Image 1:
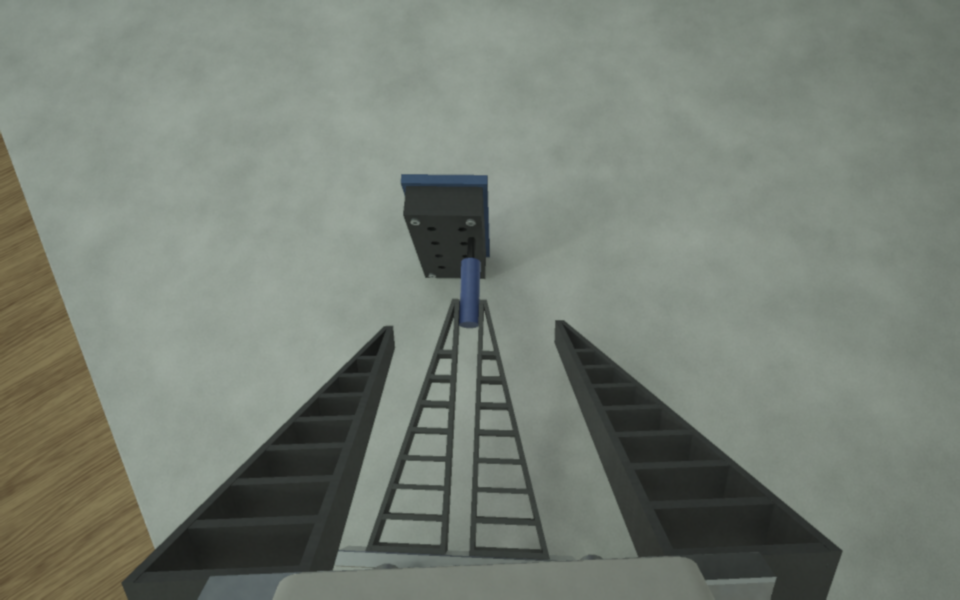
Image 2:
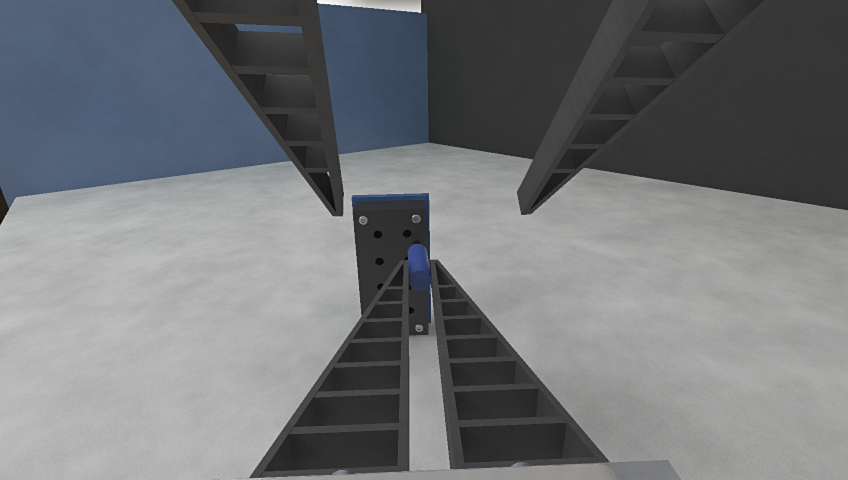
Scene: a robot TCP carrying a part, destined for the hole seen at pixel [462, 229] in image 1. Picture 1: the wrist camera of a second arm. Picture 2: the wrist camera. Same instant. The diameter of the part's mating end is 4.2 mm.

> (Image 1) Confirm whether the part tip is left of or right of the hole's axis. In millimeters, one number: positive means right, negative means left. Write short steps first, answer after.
Tip at [471, 238], hole at [462, 229]
Gap along the axis ≈ 2.4 mm
Pushed straight in, it lands at [471, 234]
Its miss has a component of 9.7 px right
Scale that way ≈ 1.89 px/mm
Offset = 9.7 / 1.89 = 5.1 mm
Final answer: 5.1
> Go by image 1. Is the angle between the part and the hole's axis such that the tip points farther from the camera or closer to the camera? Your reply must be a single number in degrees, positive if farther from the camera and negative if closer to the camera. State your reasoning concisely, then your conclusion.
Tip at [471, 238]
30 mm back along its center line: [470, 290]
If it were straight, that would be at [469, 290]
The difference has a component of 0.9 px closer to the camera
At about 0.73 px/mm, that's 0.9 / 0.73 = 1.2 mm
Its back end leans asin(1.2 / 30) = 2° that way, so its tip points farther from the camera
Final answer: 2
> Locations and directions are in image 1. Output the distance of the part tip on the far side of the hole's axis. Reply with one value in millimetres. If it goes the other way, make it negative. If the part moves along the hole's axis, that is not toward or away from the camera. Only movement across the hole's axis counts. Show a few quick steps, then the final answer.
Image 1: tip at [471, 238], hole at [462, 229]
Image 2: tip at [416, 243], hole at [407, 233]
Let g be the gap along the axis, d the offset away from image 1's camera, and s the offset to the right in image 1
s ≈ 5.1 mm
In image 1 it looks 4.3 mm out along the axis: 0.88 g + 0.48 d - 0.01 s = 4.3
In image 2 it looks 5.2 mm out along the axis: 0.35 g + 0.94 d + 0.04 s = 5.2
Solving: g = 2.6 mm, d = 4.4 mm
Final answer: 4.4
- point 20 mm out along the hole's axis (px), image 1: [460, 264]
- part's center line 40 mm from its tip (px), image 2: [419, 272]
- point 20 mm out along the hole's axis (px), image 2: [407, 247]
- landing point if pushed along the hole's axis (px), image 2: [416, 241]
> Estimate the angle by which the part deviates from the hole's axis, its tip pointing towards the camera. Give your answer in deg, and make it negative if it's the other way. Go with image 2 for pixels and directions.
-2
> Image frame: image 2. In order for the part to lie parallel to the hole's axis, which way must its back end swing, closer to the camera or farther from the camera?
farther
